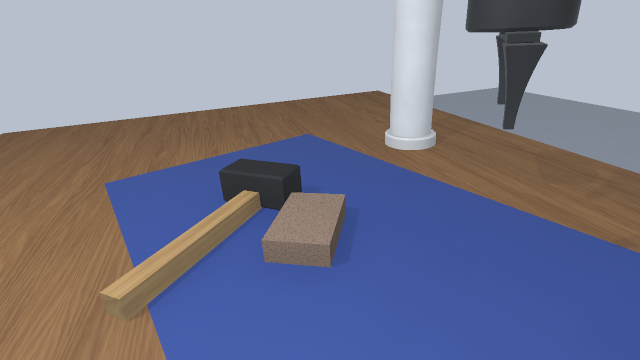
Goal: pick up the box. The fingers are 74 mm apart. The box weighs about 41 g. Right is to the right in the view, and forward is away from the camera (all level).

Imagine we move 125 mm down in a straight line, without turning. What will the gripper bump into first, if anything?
Nothing
